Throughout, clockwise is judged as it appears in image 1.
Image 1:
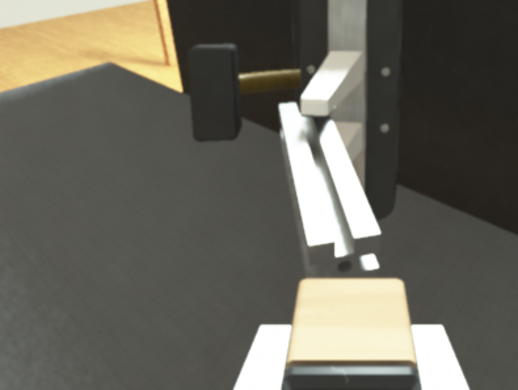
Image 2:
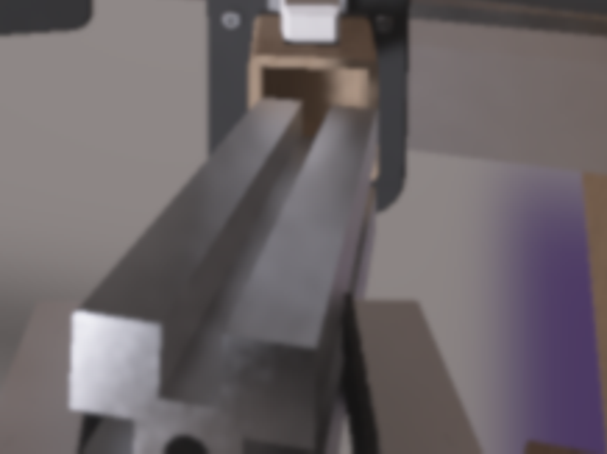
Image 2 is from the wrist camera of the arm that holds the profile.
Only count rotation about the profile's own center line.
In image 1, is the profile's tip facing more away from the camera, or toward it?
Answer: Toward
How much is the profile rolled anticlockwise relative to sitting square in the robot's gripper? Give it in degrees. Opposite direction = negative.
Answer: +3
